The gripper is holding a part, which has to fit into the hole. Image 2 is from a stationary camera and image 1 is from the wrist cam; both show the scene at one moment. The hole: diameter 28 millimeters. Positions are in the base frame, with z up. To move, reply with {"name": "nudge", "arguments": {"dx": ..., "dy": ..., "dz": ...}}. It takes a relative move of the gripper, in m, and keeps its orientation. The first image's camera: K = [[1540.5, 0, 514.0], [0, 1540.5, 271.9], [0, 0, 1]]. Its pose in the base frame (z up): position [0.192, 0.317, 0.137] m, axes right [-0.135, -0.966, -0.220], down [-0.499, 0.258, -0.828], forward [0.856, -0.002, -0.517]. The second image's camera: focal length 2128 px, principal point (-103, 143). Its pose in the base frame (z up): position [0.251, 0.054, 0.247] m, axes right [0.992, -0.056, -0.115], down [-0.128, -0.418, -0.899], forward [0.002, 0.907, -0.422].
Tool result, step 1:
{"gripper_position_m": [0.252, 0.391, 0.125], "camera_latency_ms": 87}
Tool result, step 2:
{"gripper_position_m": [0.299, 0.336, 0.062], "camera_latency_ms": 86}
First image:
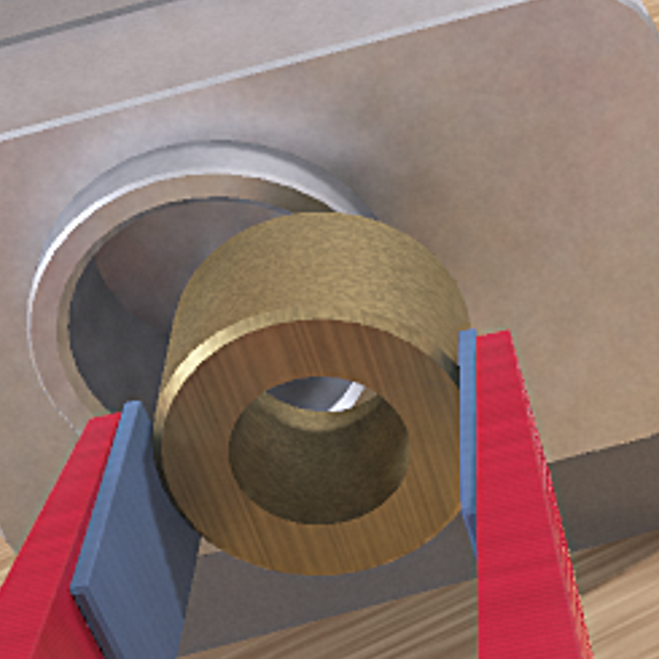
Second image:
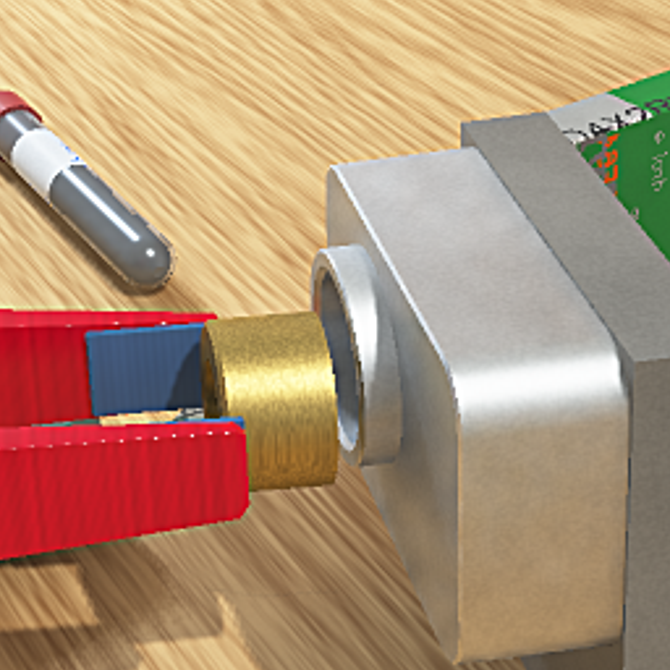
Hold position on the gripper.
{"name": "nudge", "arguments": {"dx": 0.000, "dy": 0.000, "dz": 0.000}}
